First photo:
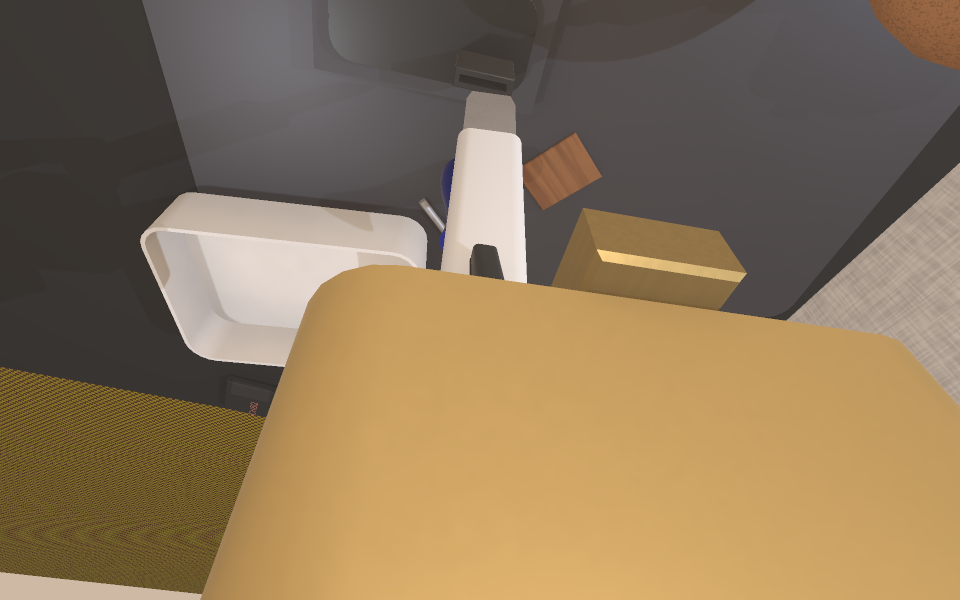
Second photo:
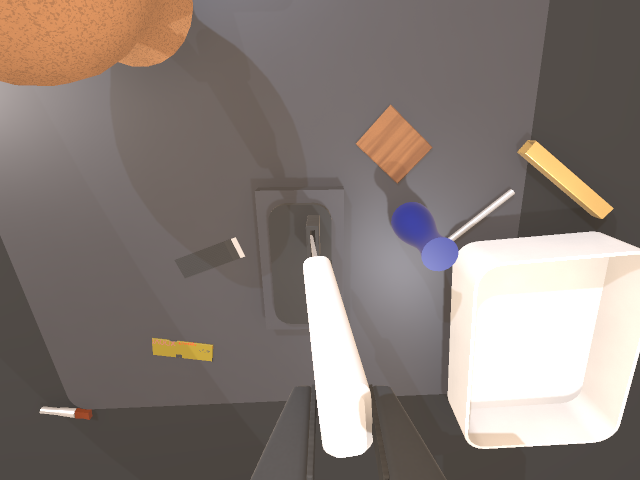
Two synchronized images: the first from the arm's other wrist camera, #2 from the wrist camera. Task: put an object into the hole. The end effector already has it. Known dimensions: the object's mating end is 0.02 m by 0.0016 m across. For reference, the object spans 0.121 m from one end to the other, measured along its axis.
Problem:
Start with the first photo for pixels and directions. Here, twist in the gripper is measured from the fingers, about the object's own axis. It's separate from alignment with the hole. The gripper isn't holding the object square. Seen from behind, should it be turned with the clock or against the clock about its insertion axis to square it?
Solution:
It should be turned with the clock.
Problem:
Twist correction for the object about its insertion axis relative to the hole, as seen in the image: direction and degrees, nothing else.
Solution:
clockwise 4.4°
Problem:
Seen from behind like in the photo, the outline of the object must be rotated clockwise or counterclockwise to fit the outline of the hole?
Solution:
clockwise
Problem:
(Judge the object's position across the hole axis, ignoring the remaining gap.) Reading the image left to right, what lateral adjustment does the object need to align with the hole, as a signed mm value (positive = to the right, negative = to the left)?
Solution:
-3.4 mm
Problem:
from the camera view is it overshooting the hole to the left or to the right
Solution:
to the right
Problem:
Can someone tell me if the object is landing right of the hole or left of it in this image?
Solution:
It's landing right of it.
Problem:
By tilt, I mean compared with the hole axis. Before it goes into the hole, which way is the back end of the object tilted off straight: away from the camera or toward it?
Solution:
The back end is tilted 6.0° away from the camera.
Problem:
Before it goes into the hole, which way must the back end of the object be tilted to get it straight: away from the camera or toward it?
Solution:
The back end must be tilted 6.0° toward the camera.
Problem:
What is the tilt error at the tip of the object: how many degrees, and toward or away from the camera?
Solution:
6.0° toward the camera
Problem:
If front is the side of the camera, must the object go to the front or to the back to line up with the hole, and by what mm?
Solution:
To the front, 0.8 mm.
